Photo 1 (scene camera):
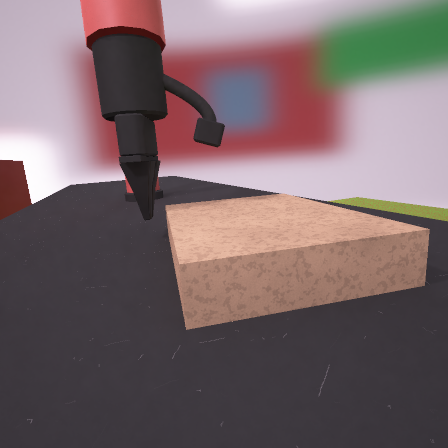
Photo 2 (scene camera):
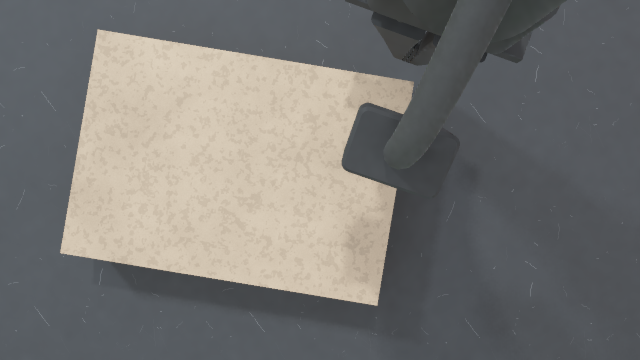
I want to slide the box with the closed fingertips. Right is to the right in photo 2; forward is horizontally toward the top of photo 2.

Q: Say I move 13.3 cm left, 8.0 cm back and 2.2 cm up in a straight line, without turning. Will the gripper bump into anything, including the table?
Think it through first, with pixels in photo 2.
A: Path of the gripper's tip: [406, 57] to [203, 171]
Height above the table: 2.3 cm to 4.5 cm
After 2.1 cm, a finger hits the box at [399, 79].
Answer: Yes
